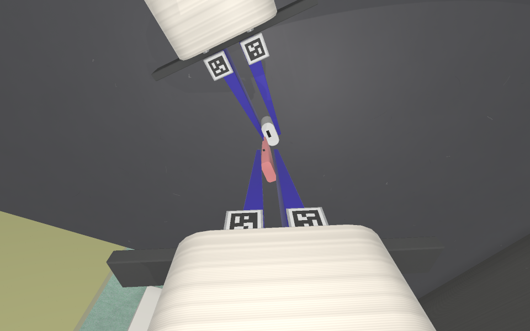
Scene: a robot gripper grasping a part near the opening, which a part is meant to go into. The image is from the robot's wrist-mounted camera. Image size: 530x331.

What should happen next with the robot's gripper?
Move the part 3.4 mm to the right and 0.7 mm nearer to the camera. Then guide it straight in.

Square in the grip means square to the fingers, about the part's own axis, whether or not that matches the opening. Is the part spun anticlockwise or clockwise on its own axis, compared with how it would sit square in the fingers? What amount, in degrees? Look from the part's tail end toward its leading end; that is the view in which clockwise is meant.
Can't tell exactly from this view: somewhere between 10.0° clockwise and 29.0° anticlockwise. I'd look again from closer, or from another side.
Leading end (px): (265, 139)
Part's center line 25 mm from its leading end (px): (266, 152)
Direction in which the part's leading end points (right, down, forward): [-0.04, -0.52, 0.85]
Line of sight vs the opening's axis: 23.2°
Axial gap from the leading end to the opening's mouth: 10.6 mm
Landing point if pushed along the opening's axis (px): (265, 135)
